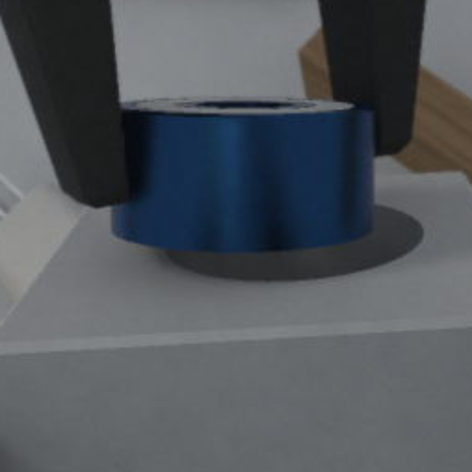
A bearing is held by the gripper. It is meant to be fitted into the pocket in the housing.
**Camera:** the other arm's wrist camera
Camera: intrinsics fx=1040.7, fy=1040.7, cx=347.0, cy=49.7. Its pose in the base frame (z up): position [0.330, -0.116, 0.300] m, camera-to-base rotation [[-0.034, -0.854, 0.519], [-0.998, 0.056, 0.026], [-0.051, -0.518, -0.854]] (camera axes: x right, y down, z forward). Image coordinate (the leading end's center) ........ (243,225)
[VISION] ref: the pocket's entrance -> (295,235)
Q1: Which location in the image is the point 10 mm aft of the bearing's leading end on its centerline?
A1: (244,124)

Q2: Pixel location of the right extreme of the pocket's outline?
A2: (422,226)

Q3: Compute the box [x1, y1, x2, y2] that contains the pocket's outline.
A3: [165, 199, 423, 281]

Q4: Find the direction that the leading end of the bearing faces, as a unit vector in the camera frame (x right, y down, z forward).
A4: [-0.01, 1.00, 0.01]

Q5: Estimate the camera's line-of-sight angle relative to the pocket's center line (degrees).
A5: 72 deg

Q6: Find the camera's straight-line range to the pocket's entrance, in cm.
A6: 10.8 cm

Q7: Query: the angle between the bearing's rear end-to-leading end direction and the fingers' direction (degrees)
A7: 7 deg

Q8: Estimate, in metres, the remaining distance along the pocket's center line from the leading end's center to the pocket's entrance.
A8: 0.0022 m

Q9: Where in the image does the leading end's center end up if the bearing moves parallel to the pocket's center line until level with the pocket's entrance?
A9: (245,247)

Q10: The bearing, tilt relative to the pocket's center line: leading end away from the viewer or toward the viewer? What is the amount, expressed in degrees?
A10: toward, 7 deg

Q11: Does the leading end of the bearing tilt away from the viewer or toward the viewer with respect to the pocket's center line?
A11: toward

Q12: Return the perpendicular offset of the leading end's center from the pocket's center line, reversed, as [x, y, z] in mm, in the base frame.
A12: [1.8, -4.8, -2.3]

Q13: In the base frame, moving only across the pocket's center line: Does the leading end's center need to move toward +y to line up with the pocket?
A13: no

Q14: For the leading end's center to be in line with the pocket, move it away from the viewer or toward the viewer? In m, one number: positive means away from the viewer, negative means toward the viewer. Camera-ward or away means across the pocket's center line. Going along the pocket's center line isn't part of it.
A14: 0.0024

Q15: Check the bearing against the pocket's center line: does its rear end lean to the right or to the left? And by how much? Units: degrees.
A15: right, 4 deg

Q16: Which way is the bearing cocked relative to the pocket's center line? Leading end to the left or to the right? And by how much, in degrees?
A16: left, 4 deg
